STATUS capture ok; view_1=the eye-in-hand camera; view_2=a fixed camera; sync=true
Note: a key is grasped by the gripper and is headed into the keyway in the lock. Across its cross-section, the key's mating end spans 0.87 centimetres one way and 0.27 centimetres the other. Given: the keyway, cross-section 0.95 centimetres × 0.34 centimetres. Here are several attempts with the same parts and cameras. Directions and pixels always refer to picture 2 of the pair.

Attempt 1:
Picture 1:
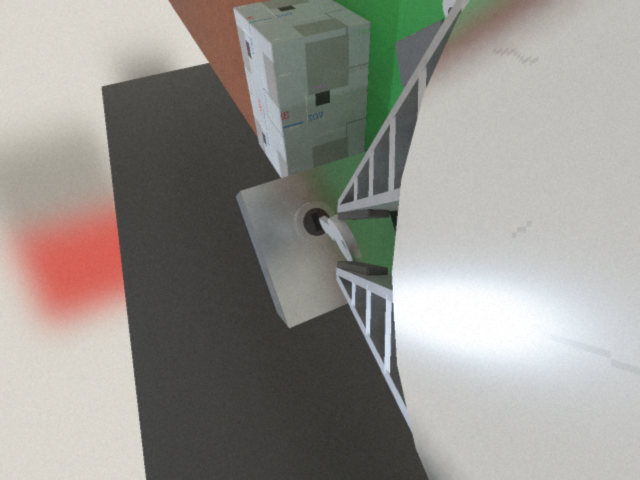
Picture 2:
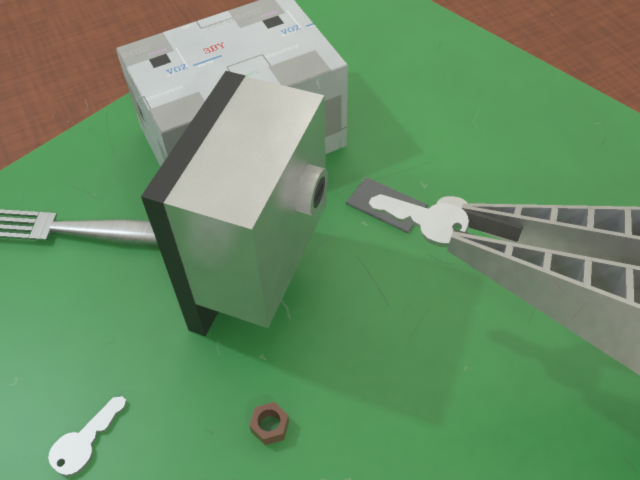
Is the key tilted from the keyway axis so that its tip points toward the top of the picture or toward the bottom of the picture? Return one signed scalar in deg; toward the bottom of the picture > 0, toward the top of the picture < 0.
-2
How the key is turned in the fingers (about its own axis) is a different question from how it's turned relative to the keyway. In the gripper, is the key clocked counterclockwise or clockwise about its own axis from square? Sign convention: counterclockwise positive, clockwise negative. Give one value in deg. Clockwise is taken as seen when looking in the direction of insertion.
29

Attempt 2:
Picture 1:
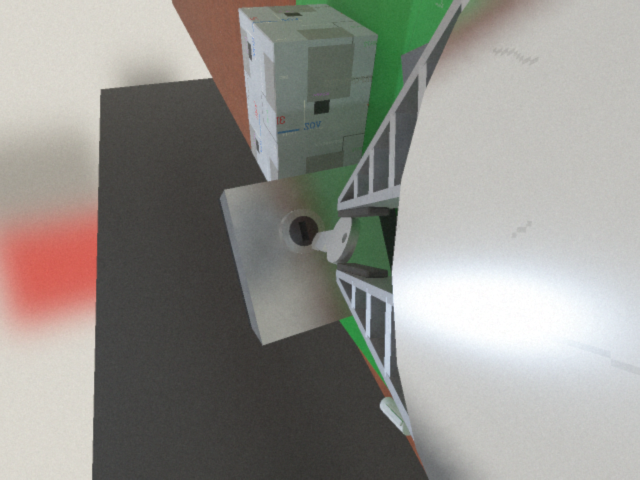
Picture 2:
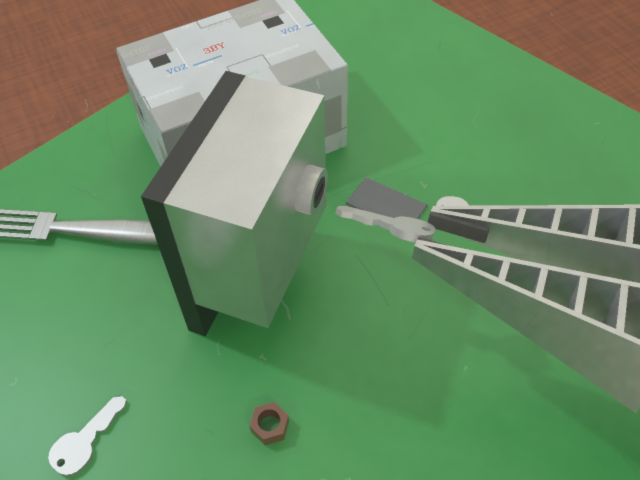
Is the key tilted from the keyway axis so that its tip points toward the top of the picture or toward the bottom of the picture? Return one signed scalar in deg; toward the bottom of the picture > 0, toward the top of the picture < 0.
1
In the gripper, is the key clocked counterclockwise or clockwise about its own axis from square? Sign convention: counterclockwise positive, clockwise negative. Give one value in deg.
-18

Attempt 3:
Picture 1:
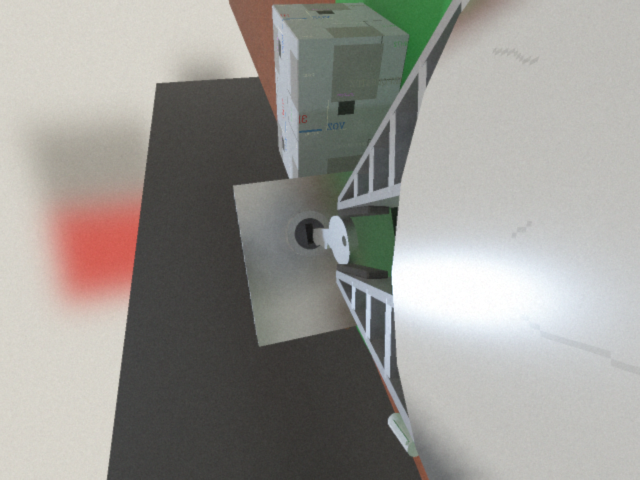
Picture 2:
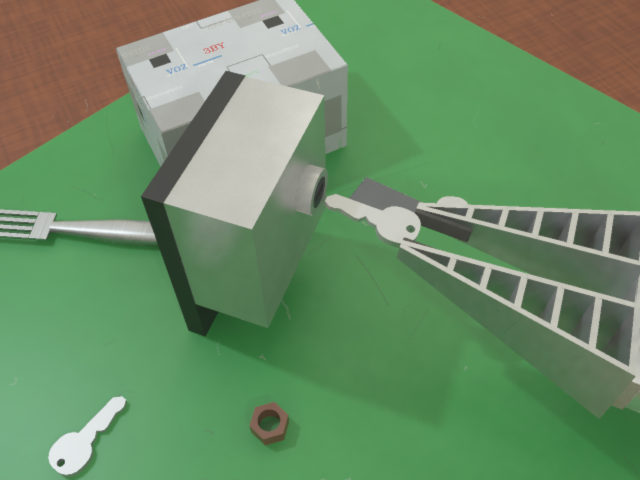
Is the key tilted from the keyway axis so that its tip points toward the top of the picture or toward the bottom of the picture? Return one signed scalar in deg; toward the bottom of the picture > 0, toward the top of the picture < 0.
-4
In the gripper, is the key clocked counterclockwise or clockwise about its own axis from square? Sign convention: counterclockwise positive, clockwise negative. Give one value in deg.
11
